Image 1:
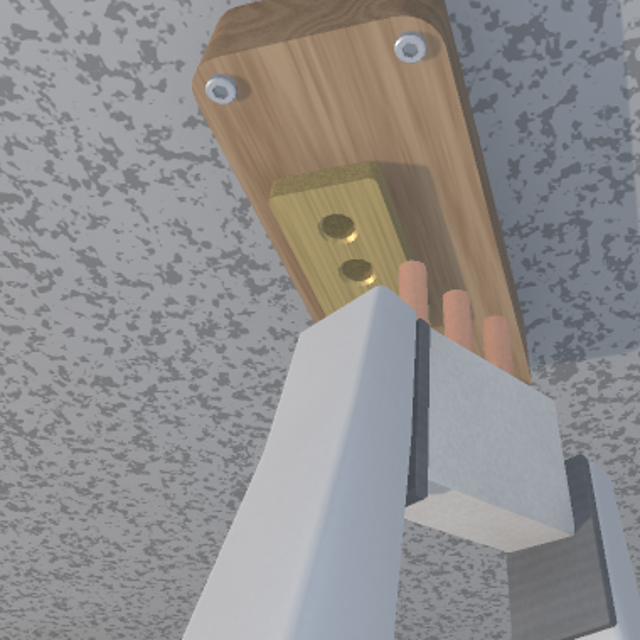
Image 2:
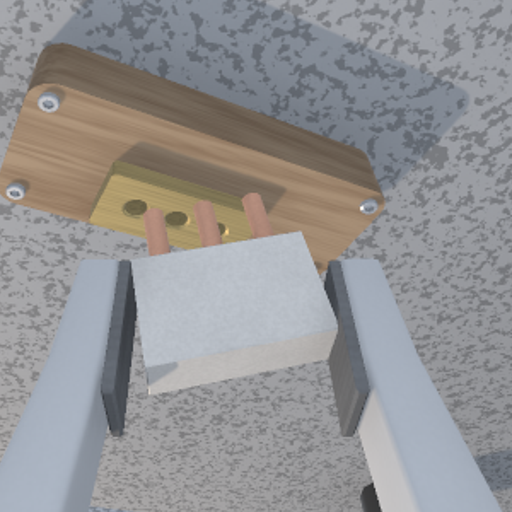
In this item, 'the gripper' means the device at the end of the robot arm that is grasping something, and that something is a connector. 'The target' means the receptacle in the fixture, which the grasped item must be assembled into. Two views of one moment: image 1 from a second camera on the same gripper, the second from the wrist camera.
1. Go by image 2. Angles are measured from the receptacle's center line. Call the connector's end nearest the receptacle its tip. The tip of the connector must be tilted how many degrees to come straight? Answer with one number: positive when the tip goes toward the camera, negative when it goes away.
-4.3°
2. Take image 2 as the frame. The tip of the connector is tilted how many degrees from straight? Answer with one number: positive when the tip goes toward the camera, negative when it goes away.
+4.3°
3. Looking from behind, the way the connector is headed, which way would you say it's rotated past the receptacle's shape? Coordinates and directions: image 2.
Counterclockwise.
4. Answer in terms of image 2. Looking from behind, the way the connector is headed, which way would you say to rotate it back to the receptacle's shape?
Clockwise.
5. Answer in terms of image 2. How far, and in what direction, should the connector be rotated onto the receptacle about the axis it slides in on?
25.7 degrees clockwise
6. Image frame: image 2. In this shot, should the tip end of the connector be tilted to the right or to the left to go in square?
It should be tilted to the right.
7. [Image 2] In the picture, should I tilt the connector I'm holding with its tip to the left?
No
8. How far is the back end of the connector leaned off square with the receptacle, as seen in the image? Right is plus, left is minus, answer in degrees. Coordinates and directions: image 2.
8.8°
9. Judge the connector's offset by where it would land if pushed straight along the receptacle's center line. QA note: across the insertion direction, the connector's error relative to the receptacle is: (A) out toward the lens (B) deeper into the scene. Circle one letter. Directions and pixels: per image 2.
A
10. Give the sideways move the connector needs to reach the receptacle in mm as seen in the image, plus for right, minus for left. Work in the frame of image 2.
-7 mm
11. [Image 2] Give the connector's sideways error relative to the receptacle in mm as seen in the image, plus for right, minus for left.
+7 mm
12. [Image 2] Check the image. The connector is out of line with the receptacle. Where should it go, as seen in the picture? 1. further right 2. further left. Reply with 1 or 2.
2
